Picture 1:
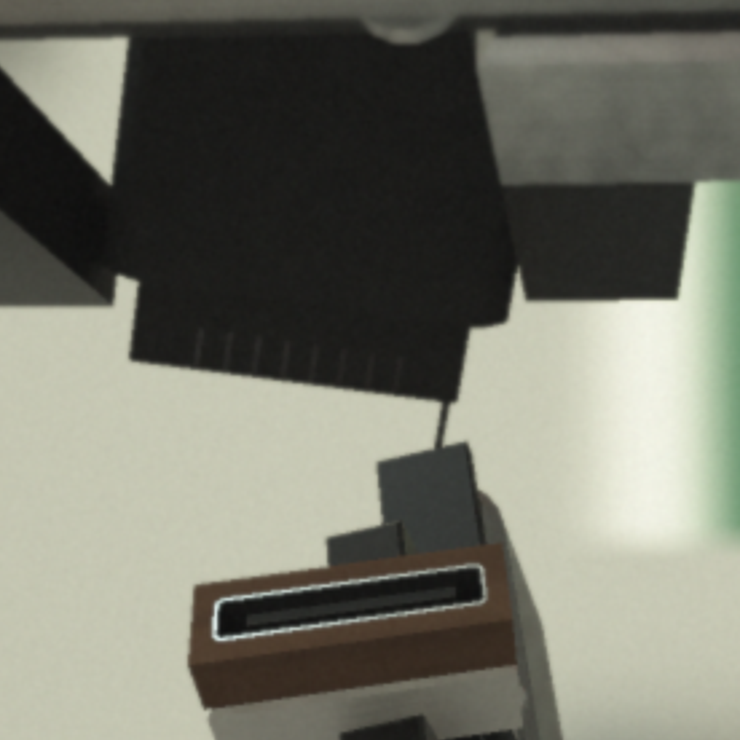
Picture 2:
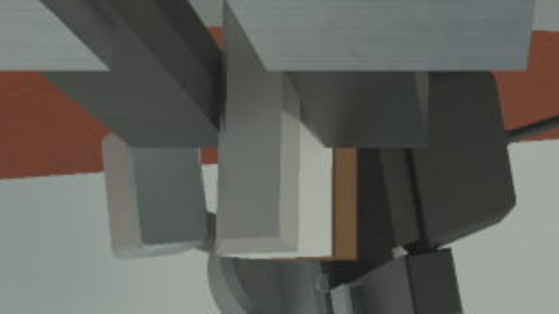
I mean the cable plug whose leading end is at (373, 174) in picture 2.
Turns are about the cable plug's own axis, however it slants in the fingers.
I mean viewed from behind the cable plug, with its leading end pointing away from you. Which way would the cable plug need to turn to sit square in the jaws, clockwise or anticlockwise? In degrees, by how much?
10 degrees clockwise
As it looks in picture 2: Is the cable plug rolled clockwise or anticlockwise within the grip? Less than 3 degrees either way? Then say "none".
clockwise
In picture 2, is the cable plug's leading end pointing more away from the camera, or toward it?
toward
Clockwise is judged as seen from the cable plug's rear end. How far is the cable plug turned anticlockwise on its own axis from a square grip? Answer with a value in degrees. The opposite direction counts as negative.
10
